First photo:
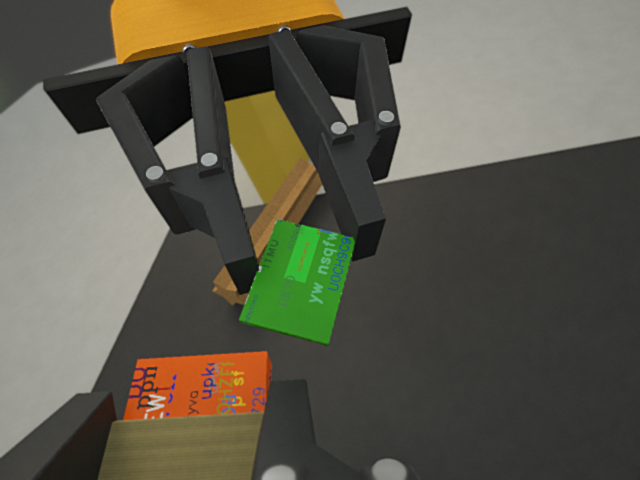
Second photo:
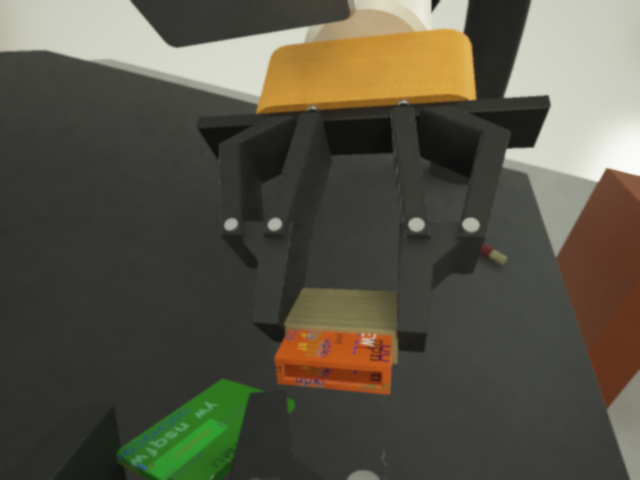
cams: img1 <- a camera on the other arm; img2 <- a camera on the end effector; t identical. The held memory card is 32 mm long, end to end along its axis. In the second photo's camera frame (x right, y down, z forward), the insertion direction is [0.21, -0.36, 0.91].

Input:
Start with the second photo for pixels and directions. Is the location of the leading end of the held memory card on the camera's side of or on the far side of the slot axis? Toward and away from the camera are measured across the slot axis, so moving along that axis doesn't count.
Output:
Far side
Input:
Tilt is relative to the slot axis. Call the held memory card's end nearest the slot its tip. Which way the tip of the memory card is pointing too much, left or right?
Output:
It points too much to the right.
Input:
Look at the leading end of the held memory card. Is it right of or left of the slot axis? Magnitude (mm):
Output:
16.5 mm left
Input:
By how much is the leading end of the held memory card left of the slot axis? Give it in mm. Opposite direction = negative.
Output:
16.5
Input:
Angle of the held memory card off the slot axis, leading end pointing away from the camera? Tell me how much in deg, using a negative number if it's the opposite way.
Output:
1
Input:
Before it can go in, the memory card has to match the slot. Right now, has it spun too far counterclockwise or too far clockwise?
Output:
counterclockwise
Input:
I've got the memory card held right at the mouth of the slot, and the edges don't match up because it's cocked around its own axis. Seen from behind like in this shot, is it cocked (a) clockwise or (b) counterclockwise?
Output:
b
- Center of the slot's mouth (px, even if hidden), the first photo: (207, 362)
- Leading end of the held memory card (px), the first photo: (283, 333)
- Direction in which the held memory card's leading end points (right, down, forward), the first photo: [-0.26, 0.85, -0.46]
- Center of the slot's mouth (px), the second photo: (331, 375)
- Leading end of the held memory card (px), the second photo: (257, 392)
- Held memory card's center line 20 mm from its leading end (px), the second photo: (197, 439)
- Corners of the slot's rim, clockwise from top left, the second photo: (283, 365), (380, 373), (381, 386), (284, 378)
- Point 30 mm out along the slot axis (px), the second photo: (302, 478)
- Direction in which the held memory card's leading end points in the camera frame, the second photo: [0.51, -0.20, 0.83]
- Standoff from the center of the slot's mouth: 7.0 mm
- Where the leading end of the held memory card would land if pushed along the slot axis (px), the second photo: (265, 374)
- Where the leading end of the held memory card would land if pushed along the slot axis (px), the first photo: (283, 359)
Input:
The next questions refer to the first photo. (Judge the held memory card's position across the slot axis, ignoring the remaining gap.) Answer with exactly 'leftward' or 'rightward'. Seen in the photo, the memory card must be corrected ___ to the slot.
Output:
leftward
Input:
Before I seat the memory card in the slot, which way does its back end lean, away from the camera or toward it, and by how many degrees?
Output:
Toward the camera, by 13 degrees.
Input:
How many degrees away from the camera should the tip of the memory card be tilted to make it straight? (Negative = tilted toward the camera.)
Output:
-13°
